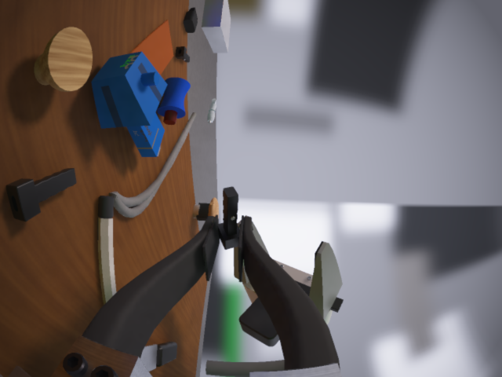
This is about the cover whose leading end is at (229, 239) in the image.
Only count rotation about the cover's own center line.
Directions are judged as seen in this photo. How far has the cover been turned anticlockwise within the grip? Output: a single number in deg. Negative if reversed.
24
